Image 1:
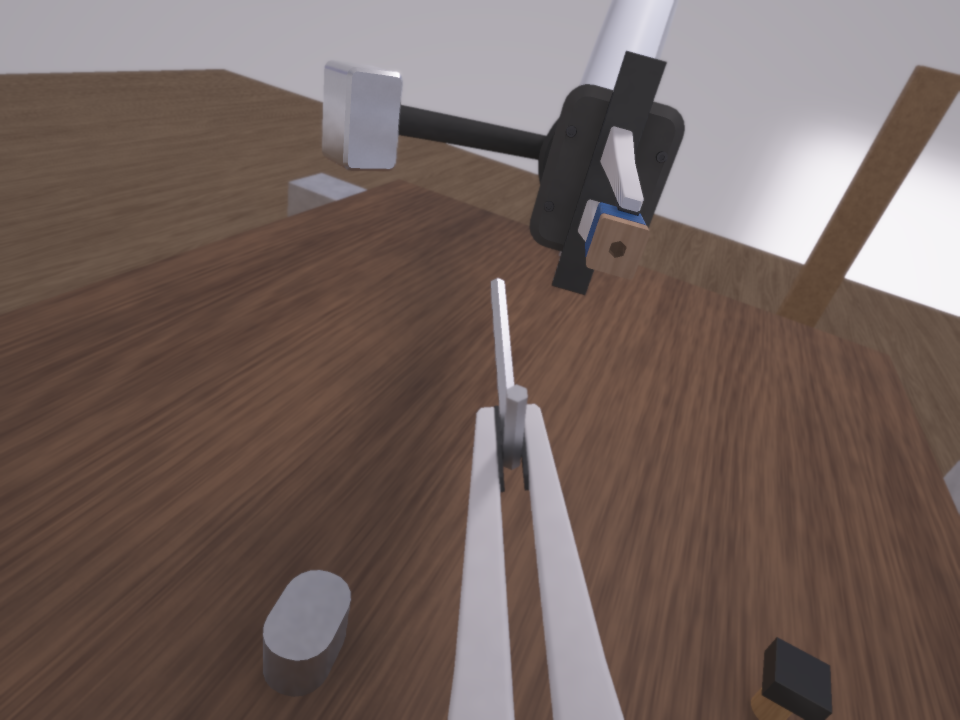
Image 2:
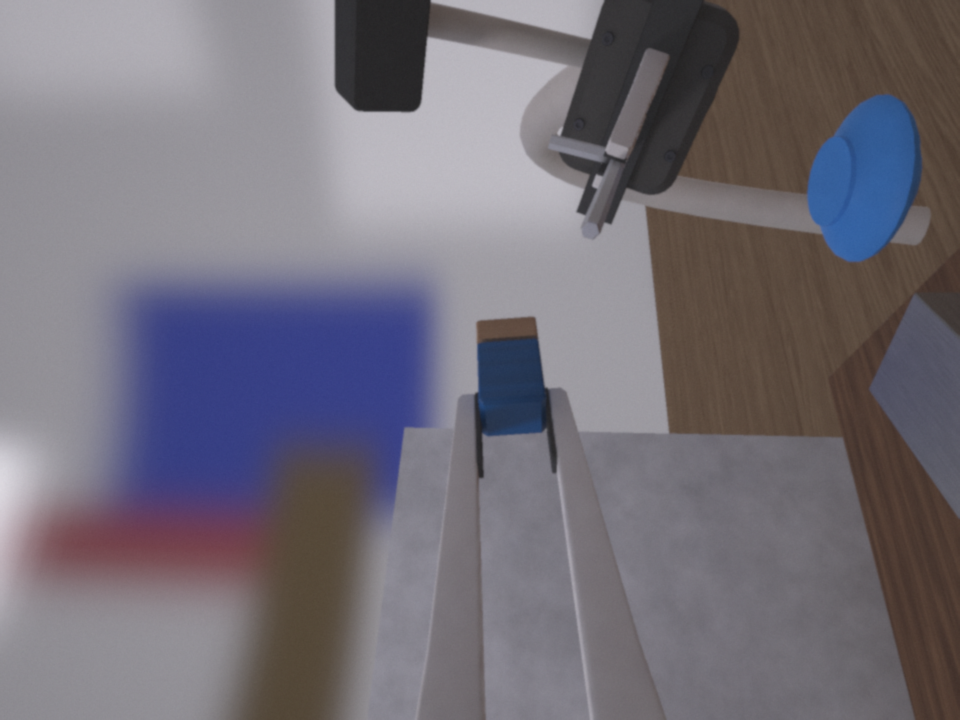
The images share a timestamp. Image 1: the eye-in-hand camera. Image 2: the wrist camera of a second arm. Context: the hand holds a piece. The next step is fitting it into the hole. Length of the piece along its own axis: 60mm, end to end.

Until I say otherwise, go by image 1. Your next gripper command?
Tilt the piece's back end 10.9° to the left and 20.4° toward the viewer, pivoting on its tip. Turn it 12.0° clockwise, as seen from its back end. Move the piece 31 mm to the right and 12 mm toward the viewer. Then guide it straight in.
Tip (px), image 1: (497, 283)
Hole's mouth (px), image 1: (617, 249)
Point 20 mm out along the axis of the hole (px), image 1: (623, 270)
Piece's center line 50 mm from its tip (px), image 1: (509, 427)
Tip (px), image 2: (590, 230)
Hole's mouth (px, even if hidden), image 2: (507, 338)
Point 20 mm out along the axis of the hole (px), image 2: (502, 284)
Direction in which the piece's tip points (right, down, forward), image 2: [-0.29, 0.53, -0.79]
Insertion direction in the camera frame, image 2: [0.03, 0.74, -0.67]
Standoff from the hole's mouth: 1 mm
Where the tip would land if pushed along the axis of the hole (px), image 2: (590, 232)
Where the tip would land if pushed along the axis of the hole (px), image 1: (497, 282)
